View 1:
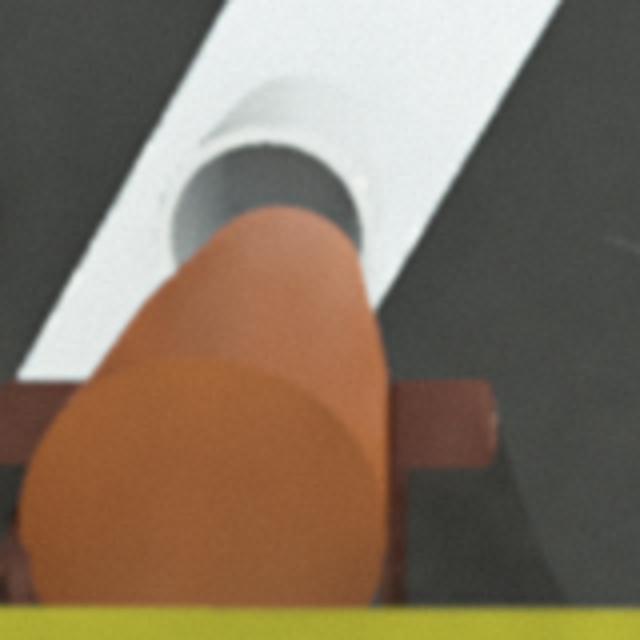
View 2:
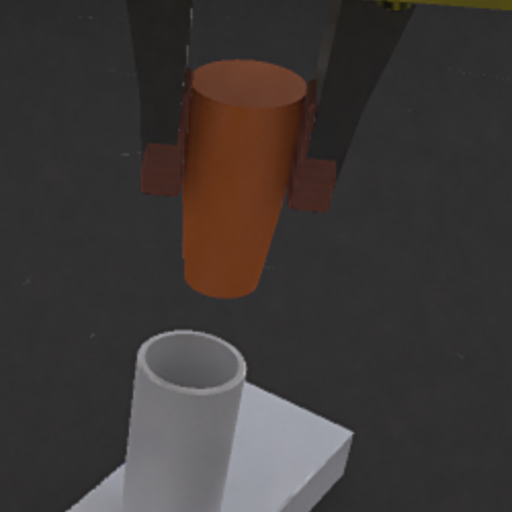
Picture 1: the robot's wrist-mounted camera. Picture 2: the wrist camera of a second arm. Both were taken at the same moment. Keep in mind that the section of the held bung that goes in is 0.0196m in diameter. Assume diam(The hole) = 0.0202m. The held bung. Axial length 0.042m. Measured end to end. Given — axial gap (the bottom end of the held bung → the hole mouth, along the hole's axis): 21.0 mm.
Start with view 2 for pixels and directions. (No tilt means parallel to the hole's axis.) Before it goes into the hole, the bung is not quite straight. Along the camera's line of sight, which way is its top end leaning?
Toward the camera
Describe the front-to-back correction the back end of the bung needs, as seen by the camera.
Leaning away from the camera
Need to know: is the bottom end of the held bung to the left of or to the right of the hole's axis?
Right
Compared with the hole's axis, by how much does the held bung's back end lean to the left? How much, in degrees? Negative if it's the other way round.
1
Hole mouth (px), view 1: (266, 237)
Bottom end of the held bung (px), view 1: (281, 289)
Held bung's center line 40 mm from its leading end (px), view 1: (208, 513)
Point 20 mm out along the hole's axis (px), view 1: (243, 290)
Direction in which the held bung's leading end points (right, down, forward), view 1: [0.02, -0.19, 0.98]
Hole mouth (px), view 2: (191, 360)
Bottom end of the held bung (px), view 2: (220, 277)
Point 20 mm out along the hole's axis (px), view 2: (203, 280)
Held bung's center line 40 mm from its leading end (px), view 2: (246, 93)
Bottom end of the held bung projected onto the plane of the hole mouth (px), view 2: (208, 361)
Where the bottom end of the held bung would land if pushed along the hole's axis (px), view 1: (299, 233)
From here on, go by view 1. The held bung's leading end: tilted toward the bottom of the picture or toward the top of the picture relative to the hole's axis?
Up
